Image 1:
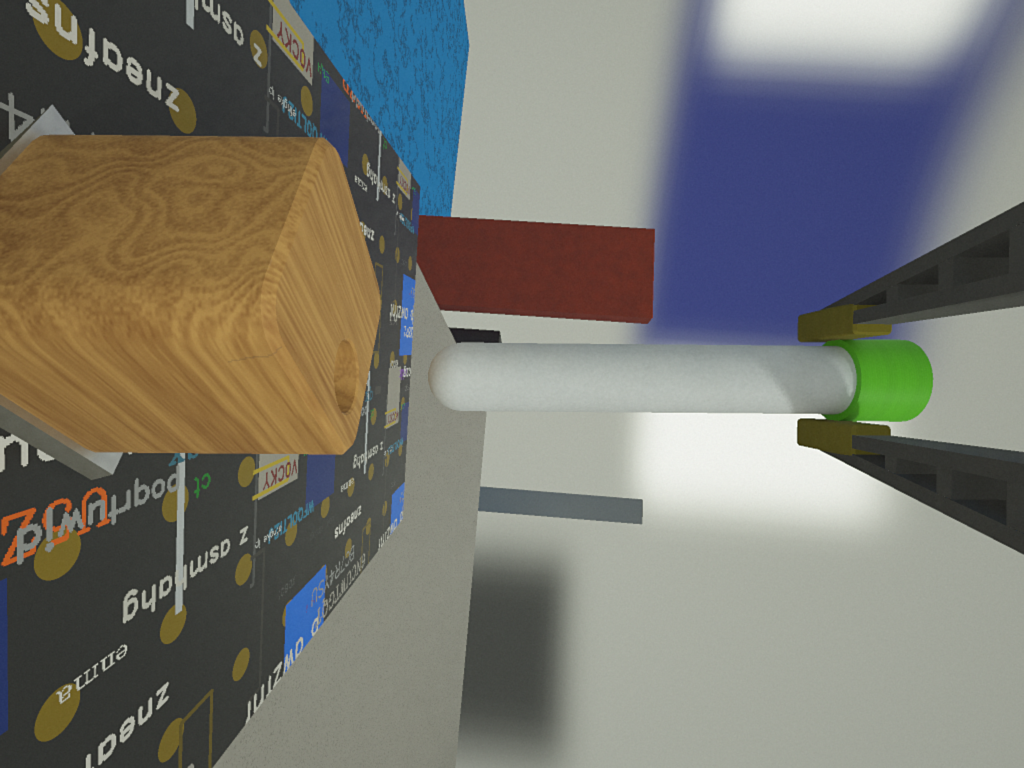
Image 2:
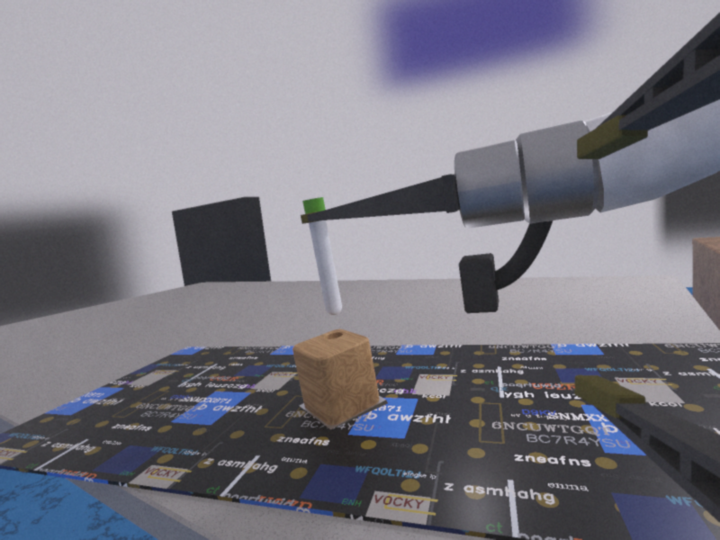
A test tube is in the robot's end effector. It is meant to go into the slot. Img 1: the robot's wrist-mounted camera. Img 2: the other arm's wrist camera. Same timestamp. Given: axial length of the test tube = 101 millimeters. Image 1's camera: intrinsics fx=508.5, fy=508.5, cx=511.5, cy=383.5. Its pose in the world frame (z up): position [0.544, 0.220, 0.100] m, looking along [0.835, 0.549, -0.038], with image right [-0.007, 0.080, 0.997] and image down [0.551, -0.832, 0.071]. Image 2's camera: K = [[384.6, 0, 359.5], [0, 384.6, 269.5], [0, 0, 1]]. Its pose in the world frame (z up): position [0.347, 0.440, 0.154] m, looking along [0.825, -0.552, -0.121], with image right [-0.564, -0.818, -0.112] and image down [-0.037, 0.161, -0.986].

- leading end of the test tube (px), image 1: (429, 376)
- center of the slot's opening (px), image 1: (347, 376)
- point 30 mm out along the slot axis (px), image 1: (481, 377)
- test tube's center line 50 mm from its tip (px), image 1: (663, 378)
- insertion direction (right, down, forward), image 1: [-1.00, -0.01, 0.00]
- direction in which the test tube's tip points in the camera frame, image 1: [-1.00, -0.01, 0.00]
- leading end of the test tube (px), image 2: (335, 314)
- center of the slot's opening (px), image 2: (333, 335)
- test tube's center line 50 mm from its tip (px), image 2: (324, 258)
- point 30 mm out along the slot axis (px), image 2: (327, 303)
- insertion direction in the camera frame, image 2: [0.17, 0.97, 0.16]
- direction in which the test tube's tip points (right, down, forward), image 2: [0.17, 0.97, 0.16]
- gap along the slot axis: 19.1 mm
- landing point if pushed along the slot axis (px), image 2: (339, 335)
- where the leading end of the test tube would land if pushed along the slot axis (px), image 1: (339, 375)
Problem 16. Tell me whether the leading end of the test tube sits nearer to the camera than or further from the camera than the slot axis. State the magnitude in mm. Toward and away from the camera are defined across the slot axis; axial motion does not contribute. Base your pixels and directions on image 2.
nearer, 2.7 mm
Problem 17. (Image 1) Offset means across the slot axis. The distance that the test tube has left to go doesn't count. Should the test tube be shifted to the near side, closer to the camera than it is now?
No
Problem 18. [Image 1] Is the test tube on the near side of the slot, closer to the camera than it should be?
Yes
